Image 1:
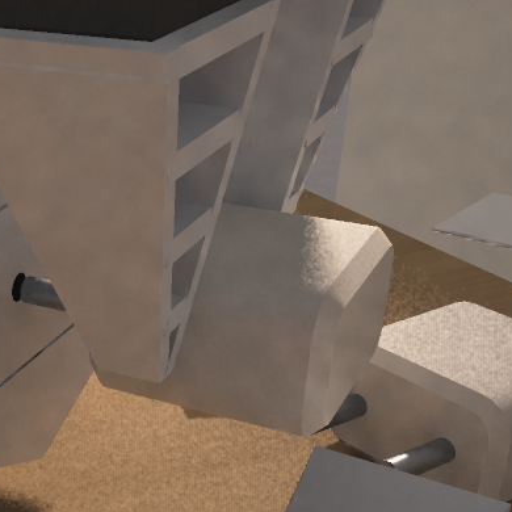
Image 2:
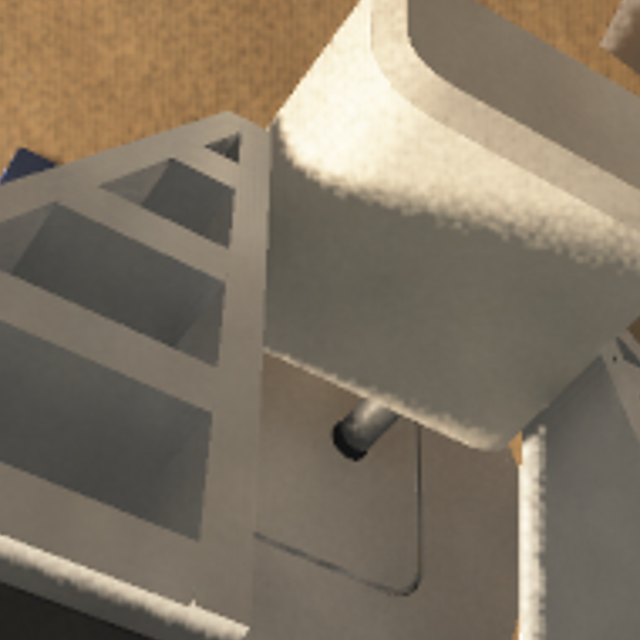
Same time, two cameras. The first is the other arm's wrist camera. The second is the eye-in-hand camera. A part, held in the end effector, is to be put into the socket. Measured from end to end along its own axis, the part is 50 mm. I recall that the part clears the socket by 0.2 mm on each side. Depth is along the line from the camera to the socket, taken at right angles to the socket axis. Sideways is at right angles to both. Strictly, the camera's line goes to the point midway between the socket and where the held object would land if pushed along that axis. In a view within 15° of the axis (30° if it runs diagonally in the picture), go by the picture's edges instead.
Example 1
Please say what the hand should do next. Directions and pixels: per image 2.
It's lined up and straight, so slide it straight in.
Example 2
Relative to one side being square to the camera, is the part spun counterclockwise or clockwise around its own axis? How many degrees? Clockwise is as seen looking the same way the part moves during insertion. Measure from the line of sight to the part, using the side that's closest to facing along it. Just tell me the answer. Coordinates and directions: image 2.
27° counterclockwise
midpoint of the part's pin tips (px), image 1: [51, 269]
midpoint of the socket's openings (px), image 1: [46, 267]
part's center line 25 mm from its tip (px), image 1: [193, 298]
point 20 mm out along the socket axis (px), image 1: [157, 290]
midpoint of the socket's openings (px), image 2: [278, 408]
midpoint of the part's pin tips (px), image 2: [284, 403]
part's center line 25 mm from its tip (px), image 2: [406, 261]
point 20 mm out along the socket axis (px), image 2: [374, 297]
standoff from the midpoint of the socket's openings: 1.0 mm
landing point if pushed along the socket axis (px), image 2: [279, 408]
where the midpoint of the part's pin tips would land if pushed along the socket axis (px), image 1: [45, 268]
